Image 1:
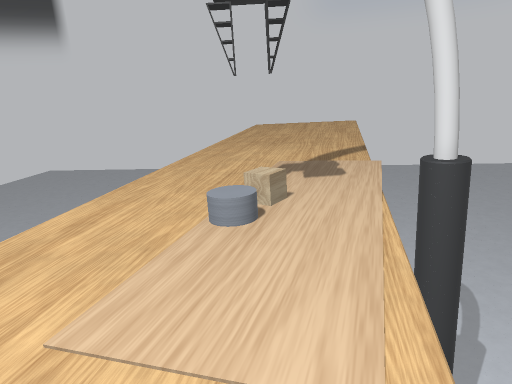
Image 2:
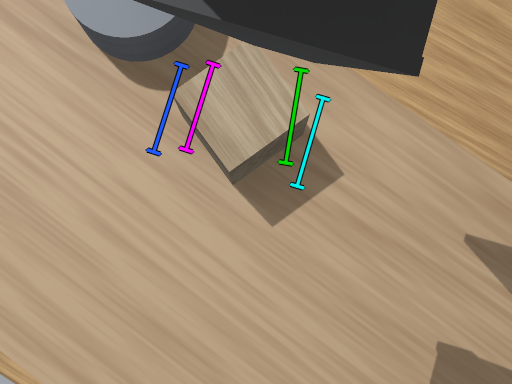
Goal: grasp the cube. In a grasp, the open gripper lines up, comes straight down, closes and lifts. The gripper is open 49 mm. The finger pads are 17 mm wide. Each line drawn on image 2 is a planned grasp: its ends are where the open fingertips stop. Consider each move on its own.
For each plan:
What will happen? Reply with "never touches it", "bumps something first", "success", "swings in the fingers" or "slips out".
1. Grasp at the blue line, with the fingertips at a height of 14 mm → bumps something first
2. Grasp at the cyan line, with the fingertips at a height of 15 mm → slips out
